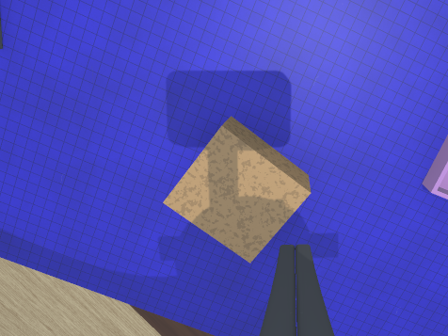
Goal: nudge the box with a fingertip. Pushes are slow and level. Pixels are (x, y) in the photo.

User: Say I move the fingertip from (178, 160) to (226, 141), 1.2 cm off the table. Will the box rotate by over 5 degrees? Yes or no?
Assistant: Yes
